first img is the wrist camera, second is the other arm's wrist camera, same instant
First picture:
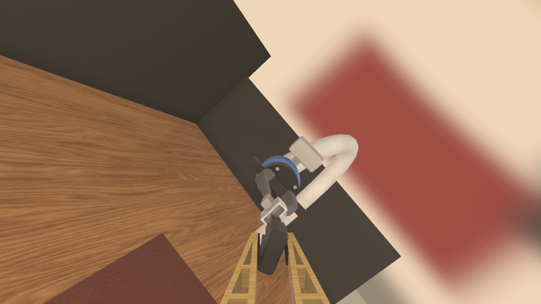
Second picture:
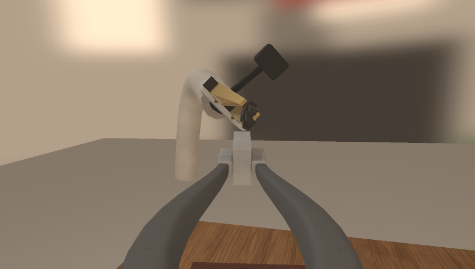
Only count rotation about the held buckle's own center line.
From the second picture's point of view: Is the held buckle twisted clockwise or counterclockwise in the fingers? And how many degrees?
counterclockwise, 23.2°
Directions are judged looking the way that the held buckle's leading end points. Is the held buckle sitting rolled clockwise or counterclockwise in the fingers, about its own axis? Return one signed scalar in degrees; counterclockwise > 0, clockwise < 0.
-23.2
